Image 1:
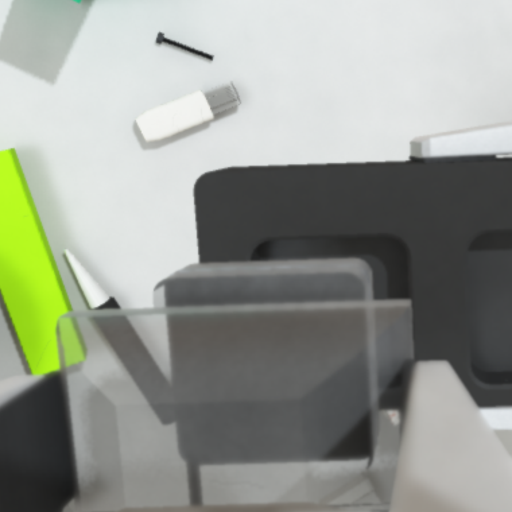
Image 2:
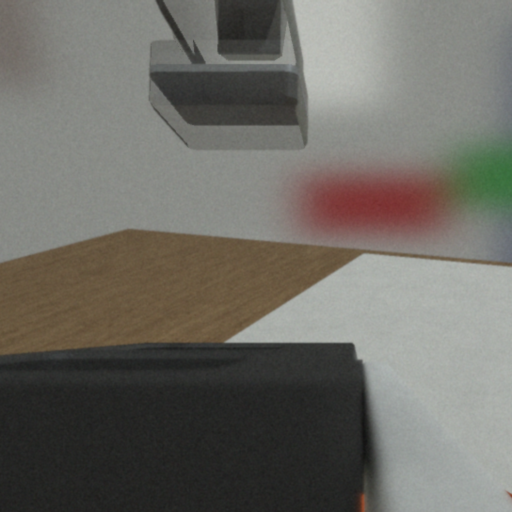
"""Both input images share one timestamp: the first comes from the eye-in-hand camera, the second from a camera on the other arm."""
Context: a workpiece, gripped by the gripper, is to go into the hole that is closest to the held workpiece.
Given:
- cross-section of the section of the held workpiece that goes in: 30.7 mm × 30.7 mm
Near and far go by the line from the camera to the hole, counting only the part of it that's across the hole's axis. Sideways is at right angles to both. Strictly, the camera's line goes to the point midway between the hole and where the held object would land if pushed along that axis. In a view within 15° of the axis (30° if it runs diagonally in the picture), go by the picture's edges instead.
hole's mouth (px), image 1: [331, 316]
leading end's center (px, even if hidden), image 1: [282, 351]
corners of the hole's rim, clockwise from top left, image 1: [248, 241], [406, 236], [412, 388], [259, 393]
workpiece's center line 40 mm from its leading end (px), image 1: [213, 452]
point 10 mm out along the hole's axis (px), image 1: [325, 327]
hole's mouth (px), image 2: [203, 346]
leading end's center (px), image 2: [236, 130]
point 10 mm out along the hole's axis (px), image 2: [204, 300]
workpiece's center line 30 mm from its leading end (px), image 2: [238, 4]
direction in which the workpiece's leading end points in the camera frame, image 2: [0.00, 1.00, -0.08]
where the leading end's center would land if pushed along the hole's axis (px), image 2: [233, 346]
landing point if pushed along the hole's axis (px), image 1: [325, 289]

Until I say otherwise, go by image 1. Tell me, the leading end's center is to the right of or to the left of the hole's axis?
left

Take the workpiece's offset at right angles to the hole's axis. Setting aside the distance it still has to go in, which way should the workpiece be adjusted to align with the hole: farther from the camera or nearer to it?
Farther

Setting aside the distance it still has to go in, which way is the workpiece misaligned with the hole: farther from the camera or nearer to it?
Nearer

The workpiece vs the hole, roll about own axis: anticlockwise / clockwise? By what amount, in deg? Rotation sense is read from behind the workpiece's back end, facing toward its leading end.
0.0 degrees

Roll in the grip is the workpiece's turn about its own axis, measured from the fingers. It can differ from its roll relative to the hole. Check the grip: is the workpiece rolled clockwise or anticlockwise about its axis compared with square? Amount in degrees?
0.0 degrees
